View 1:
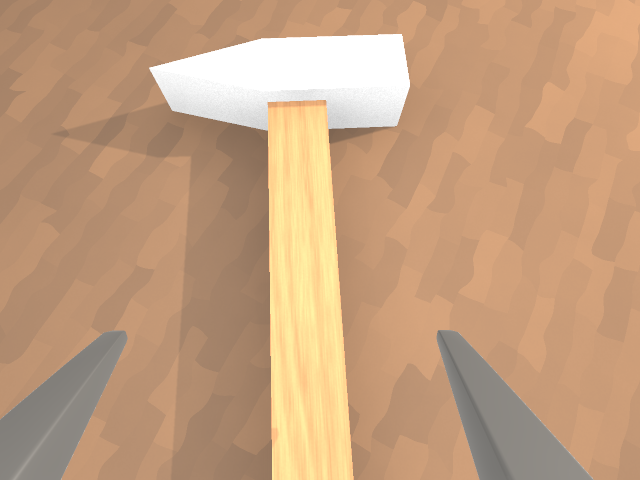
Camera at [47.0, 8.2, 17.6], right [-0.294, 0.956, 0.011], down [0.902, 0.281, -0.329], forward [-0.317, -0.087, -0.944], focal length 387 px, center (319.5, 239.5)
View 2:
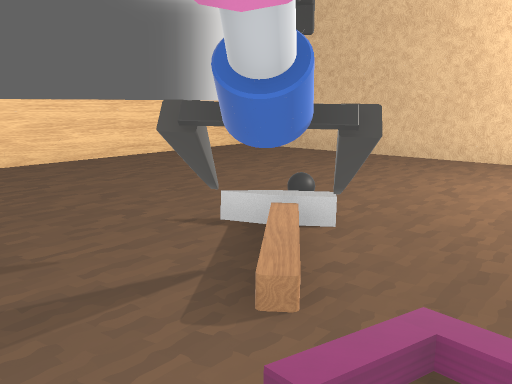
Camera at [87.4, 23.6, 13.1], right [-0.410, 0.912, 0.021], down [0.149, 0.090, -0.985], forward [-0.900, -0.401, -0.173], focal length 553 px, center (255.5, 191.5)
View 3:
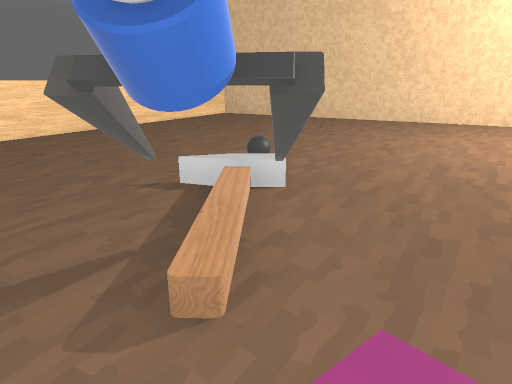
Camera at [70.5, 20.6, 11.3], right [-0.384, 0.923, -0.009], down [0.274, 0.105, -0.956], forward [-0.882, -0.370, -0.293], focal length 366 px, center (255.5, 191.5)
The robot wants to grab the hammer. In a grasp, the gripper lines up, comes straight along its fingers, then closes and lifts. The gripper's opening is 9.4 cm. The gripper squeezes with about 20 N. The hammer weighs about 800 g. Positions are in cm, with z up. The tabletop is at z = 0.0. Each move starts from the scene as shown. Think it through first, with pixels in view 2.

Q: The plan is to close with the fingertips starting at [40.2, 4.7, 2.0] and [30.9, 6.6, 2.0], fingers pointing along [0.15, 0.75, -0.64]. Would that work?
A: Open fingertips: [276, 215] and [324, 201]
Their height above the table: 2.0 cm
Way in: a finger hits the hammer at [269, 211].
Answer: No

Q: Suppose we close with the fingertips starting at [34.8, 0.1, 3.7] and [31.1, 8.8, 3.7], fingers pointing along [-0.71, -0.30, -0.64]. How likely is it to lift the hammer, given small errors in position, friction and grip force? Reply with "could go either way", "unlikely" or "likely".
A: Open fingertips: [255, 185] and [344, 188]
Their height above the table: 3.7 cm
Way in: clear.
Between the pads: nothing. They close 0.5 cm to the side of it.
Answer: unlikely
